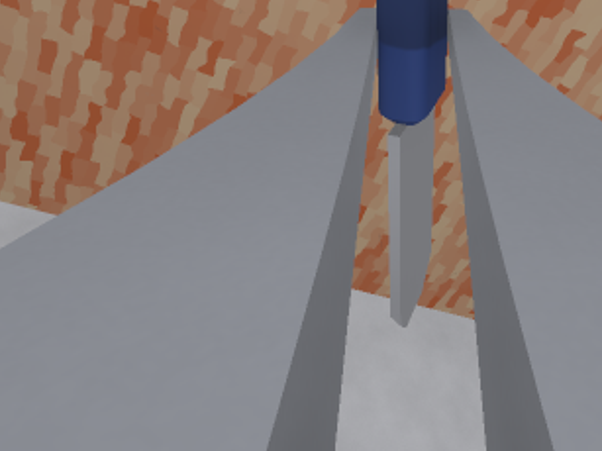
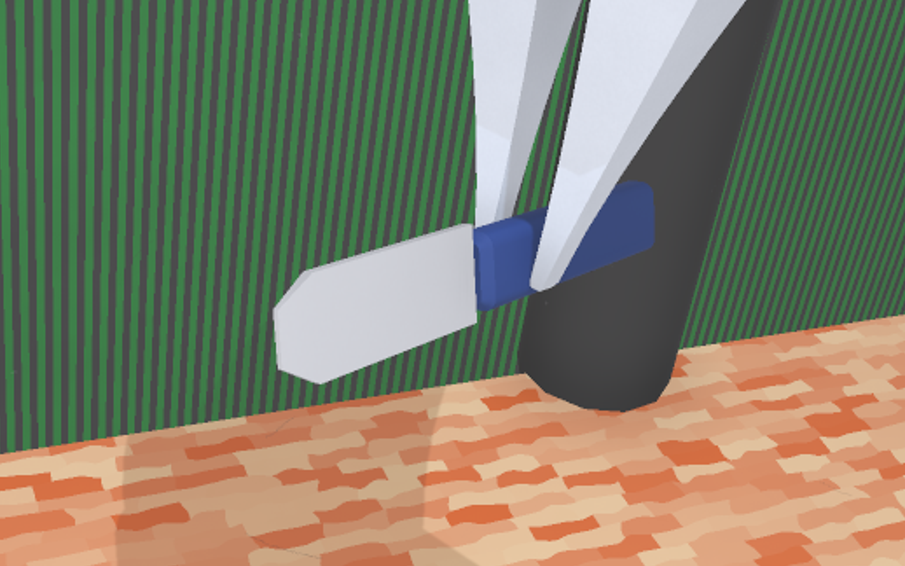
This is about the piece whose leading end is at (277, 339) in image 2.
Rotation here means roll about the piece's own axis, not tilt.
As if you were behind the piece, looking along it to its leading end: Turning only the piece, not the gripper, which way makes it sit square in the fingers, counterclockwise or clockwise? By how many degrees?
19° counterclockwise

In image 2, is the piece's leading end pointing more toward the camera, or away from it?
Toward

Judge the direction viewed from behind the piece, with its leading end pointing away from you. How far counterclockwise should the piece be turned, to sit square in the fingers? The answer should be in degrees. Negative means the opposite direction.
+19

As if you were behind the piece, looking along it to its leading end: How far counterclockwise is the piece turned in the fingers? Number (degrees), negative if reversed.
-19
